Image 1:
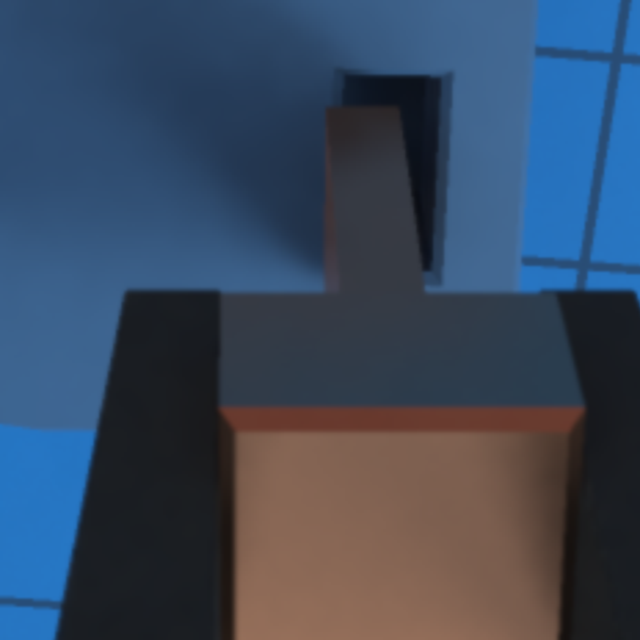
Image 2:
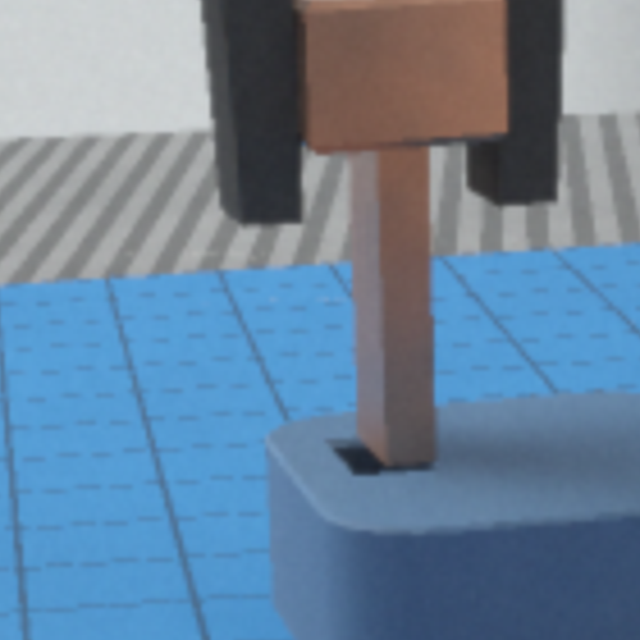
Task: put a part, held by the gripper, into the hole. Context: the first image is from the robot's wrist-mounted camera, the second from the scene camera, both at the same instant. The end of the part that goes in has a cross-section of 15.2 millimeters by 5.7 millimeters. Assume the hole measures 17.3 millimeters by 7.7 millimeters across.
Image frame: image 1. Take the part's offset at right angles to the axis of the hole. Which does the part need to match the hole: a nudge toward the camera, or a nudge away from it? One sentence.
It needs a nudge toward the camera.

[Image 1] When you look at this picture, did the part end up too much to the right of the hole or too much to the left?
left

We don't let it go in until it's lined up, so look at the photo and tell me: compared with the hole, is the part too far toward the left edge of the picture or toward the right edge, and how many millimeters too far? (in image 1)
Toward the left edge, 2 mm
